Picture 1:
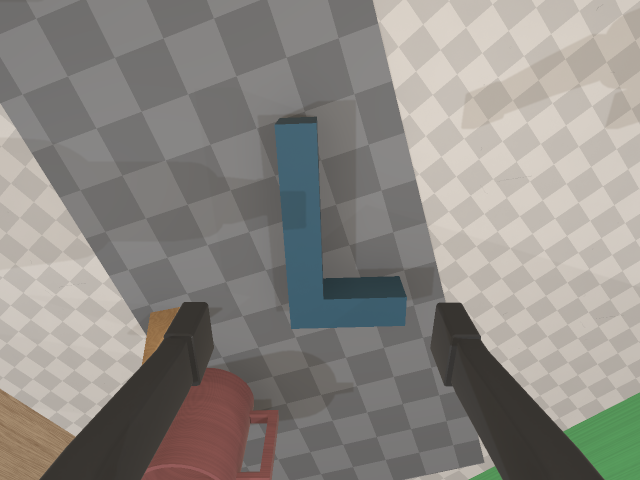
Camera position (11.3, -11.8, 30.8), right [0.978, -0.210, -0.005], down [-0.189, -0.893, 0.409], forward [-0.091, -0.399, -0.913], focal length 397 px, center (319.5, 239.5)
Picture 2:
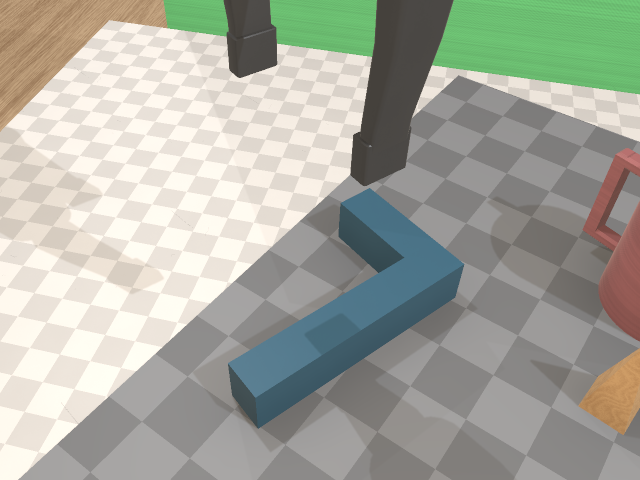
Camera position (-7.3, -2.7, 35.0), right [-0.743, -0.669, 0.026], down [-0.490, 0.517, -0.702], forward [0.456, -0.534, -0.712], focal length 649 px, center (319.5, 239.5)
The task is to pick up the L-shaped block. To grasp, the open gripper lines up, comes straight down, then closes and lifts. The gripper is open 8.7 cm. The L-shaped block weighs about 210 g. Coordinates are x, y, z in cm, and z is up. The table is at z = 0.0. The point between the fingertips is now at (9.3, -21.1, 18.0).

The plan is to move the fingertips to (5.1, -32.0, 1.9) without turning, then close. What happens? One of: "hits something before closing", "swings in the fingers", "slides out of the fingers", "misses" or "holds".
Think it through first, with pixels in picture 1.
Open fingertips: (252, 323) and (350, 323)
Their height above the table: 1.9 cm
Way in: a finger hits the L-shaped block at (363, 324).
Answer: hits something before closing
